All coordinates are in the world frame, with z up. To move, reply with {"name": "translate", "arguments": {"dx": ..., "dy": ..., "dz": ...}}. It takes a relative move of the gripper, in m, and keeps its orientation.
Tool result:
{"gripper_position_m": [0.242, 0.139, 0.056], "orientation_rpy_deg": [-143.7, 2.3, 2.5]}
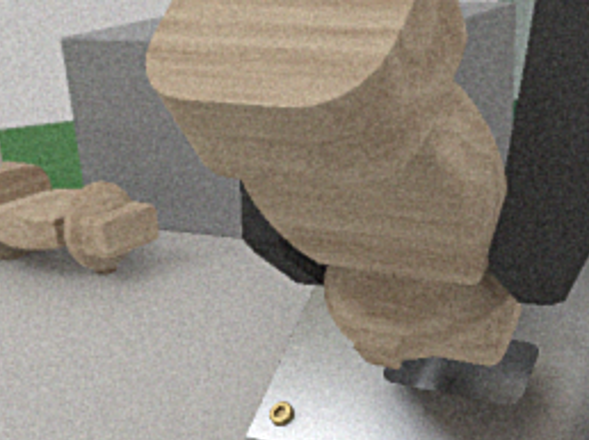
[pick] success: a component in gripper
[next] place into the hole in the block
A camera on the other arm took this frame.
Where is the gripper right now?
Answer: [0.242, 0.139, 0.056]
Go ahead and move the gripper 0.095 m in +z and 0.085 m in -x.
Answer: {"name": "translate", "arguments": {"dx": -0.085, "dy": 0.000, "dz": 0.095}}
